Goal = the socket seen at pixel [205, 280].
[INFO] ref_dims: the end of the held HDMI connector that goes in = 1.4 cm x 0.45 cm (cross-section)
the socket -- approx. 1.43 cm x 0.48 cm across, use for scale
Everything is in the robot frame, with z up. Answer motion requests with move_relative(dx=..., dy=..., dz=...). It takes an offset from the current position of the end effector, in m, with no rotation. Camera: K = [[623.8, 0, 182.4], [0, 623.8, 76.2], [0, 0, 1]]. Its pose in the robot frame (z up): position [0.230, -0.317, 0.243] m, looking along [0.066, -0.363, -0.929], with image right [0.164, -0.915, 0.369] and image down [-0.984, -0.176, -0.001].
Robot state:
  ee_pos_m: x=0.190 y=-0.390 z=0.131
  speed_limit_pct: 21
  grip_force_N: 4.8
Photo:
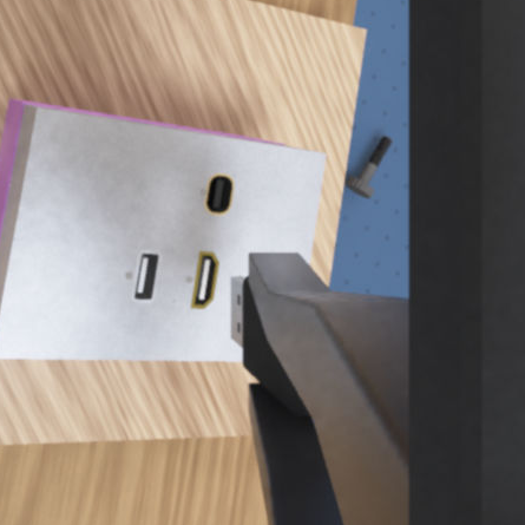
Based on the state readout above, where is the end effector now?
x=0.190 y=-0.390 z=0.131
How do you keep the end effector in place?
move_relative(dx=0.000, dy=0.000, dz=0.000)
